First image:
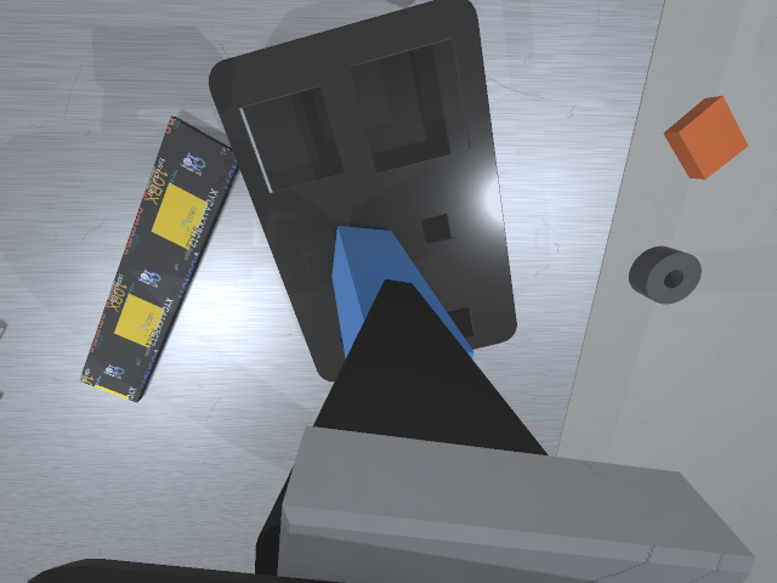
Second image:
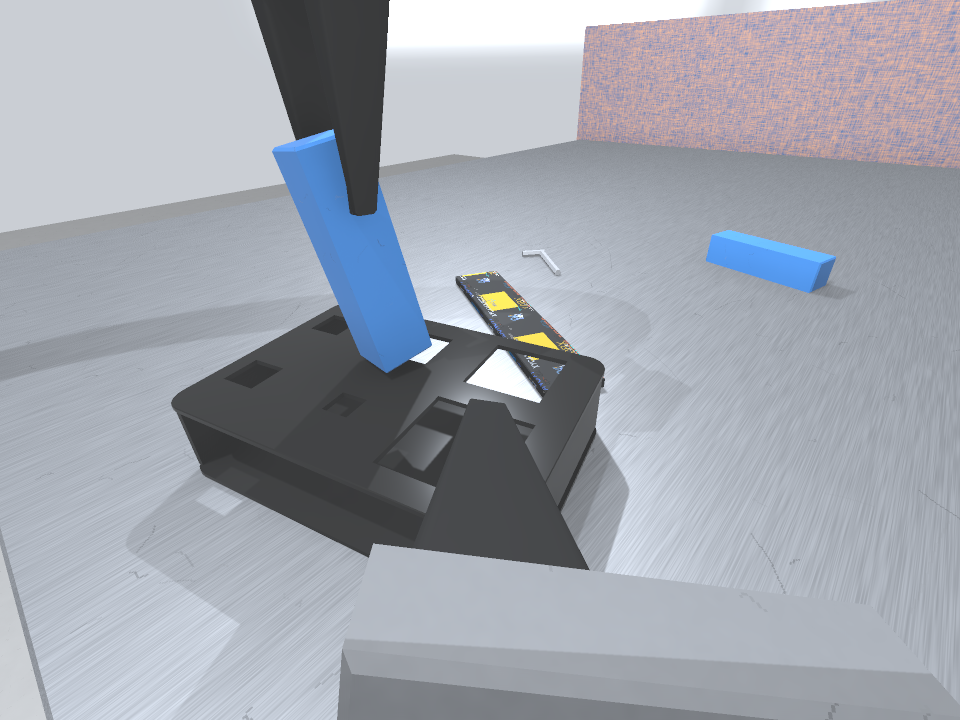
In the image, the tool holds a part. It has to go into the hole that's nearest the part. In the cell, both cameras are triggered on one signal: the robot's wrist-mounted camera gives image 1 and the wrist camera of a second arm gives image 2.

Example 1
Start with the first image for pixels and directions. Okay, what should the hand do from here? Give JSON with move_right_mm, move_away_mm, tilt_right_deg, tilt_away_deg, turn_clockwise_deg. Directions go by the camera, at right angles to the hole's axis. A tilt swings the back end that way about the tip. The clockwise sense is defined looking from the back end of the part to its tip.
{"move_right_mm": -15.5, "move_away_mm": 7.7, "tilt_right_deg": -11, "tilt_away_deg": -4, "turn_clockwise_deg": -23}
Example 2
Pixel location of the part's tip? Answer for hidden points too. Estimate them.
(361, 253)
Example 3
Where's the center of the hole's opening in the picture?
(329, 256)
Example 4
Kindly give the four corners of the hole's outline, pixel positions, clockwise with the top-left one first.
(296, 238), (347, 224), (362, 274), (313, 286)
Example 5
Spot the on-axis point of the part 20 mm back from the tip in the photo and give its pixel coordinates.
(367, 268)
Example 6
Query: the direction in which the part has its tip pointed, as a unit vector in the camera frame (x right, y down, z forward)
[-0.21, -0.45, 0.87]
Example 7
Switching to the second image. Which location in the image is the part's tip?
(396, 351)
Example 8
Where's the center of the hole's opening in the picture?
(417, 345)
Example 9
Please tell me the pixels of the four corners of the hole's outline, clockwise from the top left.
(381, 352), (411, 329), (453, 339), (425, 364)
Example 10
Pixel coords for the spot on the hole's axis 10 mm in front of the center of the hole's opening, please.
(416, 329)
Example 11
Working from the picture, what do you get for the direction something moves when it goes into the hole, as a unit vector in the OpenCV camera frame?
[0.02, 0.86, 0.52]
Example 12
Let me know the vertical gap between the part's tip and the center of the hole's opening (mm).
5.1
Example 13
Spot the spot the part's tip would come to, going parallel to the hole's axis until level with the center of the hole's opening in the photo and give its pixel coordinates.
(397, 360)
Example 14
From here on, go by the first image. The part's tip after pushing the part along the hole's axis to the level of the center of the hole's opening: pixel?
(361, 250)
